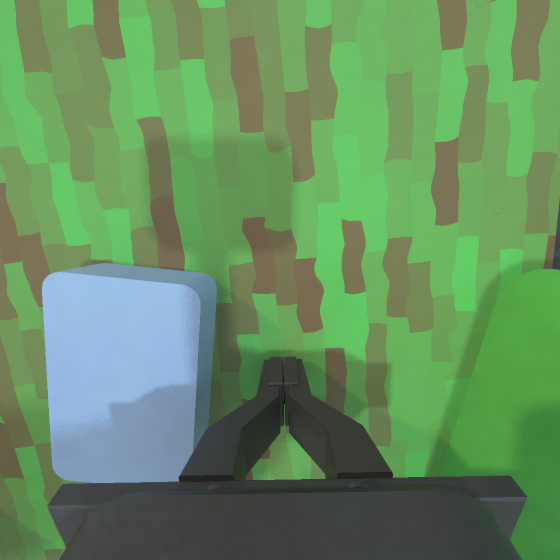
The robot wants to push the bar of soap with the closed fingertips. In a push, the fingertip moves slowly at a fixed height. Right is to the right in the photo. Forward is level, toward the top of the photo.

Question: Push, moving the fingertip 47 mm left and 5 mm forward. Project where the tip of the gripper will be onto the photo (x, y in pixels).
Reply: (182, 367)

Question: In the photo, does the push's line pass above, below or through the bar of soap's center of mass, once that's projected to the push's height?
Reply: Through it

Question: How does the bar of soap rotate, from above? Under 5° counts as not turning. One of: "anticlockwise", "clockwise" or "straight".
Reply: straight
